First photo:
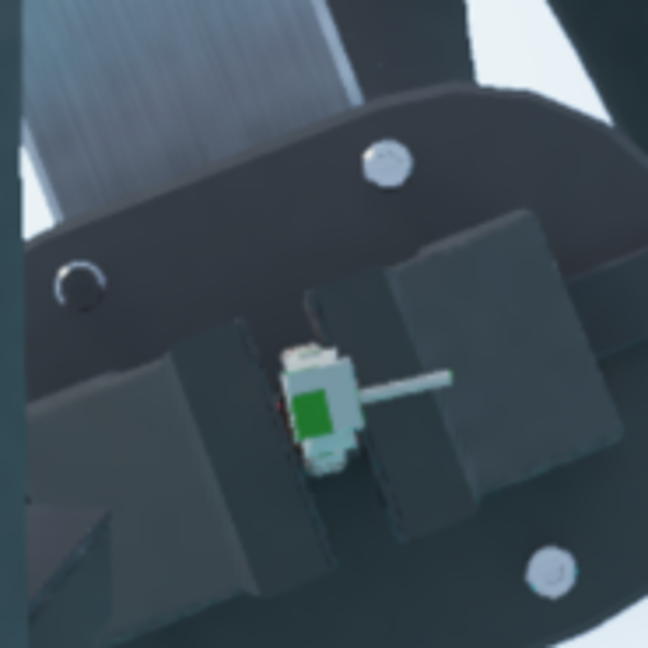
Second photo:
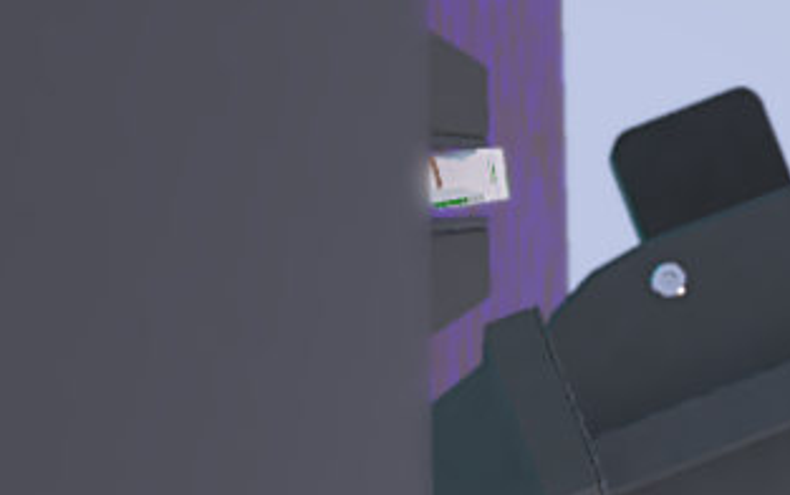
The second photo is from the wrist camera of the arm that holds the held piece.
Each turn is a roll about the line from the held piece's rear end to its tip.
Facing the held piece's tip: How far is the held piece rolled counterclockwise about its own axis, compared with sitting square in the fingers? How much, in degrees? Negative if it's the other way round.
-9
